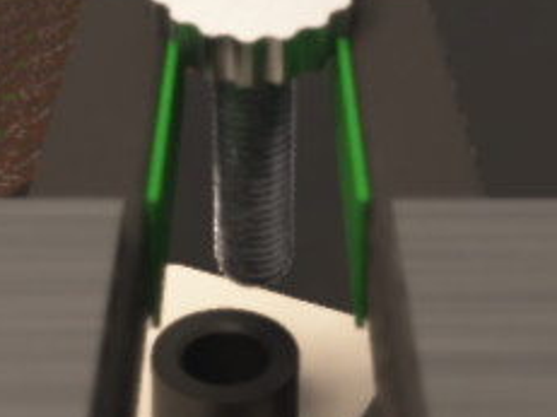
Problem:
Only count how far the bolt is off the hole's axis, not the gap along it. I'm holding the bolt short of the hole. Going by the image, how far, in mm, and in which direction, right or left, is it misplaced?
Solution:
3 mm, right
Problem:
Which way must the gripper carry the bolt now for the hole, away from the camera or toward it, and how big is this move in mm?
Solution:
Toward the camera, 4 mm.
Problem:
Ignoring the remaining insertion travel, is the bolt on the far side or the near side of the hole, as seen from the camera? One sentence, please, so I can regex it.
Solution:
It is on the far side.
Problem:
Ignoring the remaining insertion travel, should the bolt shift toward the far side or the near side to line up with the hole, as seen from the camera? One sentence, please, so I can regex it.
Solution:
It should shift toward the near side.
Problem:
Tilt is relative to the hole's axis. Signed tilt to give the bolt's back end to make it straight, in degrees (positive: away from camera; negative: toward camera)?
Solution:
+19°
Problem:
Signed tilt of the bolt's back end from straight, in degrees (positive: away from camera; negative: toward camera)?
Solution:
-19°
